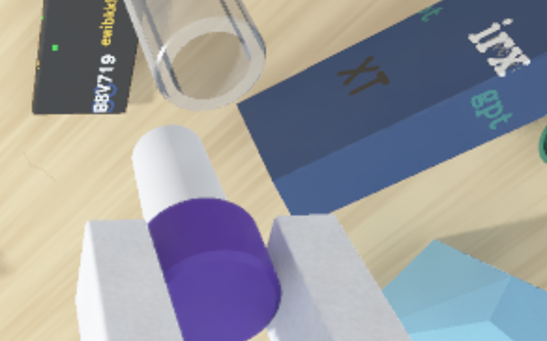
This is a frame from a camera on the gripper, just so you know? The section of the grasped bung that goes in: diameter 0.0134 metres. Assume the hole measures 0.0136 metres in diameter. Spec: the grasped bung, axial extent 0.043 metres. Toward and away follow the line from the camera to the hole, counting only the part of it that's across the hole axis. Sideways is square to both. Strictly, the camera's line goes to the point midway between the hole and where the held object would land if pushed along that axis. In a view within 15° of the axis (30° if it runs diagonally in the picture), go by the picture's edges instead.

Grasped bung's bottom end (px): [167, 154]
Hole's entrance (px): [210, 66]
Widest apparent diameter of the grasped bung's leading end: 72 px
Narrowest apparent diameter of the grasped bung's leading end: 57 px
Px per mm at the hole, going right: 6.1
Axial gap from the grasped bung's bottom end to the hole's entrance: 10.3 mm
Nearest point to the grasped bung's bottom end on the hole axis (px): [224, 97]
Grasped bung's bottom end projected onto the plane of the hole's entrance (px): [155, 122]
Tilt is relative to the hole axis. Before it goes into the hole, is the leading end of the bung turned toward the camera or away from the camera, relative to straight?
away
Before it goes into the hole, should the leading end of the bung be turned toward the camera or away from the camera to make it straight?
toward
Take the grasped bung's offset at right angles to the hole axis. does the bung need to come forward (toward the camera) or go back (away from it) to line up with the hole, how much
forward, 6.7 mm
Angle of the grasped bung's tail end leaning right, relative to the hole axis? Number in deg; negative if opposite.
-1
